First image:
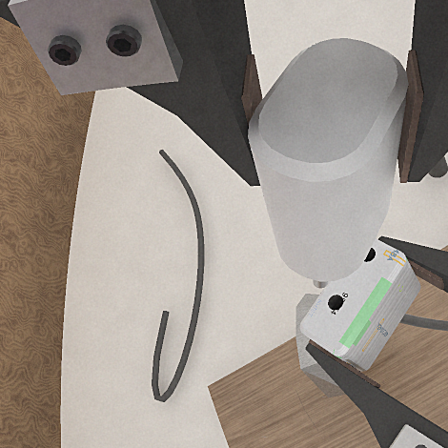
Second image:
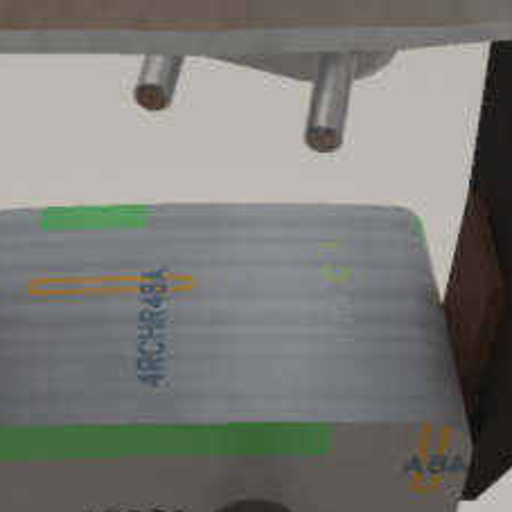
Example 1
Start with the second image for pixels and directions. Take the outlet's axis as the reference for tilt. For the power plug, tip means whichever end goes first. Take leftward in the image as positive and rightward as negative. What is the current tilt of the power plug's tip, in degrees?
12°
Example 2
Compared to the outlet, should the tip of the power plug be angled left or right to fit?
Right.
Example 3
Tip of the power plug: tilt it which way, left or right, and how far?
12° to the right
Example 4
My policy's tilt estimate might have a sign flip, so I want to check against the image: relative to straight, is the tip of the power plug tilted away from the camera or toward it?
The tip is tilted away from the camera.
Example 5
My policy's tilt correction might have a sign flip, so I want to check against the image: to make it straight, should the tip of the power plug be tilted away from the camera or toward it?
The tip should be tilted toward the camera.
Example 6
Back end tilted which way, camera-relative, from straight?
Toward the camera.
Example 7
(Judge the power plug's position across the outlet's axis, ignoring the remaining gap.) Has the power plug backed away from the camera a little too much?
No
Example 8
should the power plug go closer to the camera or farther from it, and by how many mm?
farther from the camera, 4.0 mm
